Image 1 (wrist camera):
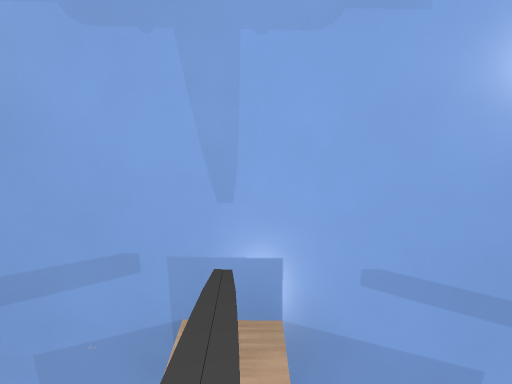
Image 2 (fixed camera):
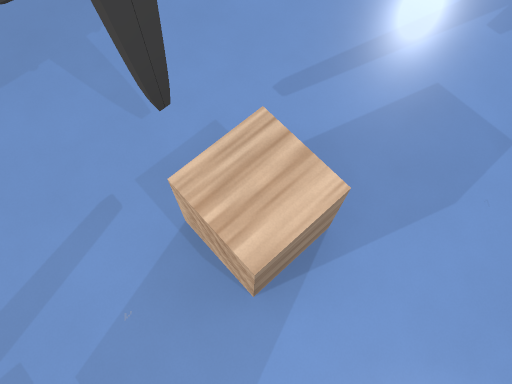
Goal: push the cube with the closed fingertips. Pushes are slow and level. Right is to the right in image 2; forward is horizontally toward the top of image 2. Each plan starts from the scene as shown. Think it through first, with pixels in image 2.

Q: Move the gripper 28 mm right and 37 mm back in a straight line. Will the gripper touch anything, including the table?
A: Path of the gripper's tip: (159, 102) to (216, 177)
Height above the table: 30 mm to 30 mm
After 39 mm, a finger hits the cube at (198, 157).
Answer: Yes

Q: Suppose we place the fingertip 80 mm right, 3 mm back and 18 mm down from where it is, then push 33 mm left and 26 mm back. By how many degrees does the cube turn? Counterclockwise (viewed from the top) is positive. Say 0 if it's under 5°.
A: Center of mass: (257, 206)
Path: (327, 130) to (262, 177)
Looking along the push, its line passes 14 mm right of the center of mass.
Pushing on the right turns it counterclockwise.
Answer: 12

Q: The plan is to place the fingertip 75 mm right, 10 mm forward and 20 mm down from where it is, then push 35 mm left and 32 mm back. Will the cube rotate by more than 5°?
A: Center of mass: (257, 206)
Path: (315, 111) to (246, 166)
Looking along the push, its line passes 23 mm right of the center of mass.
Pushing on the right turns it counterclockwise.
Answer: Yes

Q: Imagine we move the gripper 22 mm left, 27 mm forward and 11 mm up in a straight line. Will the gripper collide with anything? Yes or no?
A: Path of the gripper's tip: (159, 102) to (111, 39)
Height above the table: 30 mm to 41 mm
Nothing is in the way.
Answer: No

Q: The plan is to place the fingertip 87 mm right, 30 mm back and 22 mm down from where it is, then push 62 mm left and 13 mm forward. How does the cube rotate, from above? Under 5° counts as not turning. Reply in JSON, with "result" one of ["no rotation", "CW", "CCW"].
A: Center of mass: (257, 206)
Path: (344, 184) to (217, 159)
Looking along the push, its line passes 26 mm right of the center of mass.
Pushing on the right turns it counterclockwise.
Answer: {"result": "CCW"}

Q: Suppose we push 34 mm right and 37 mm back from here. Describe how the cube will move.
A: Center of mass: (257, 206)
Path: (159, 102) to (231, 177)
Looking along the push, its line passes 1 mm right of the center of mass.
That leaves almost no lever to turn it.
Answer: It slides along with almost no turn.
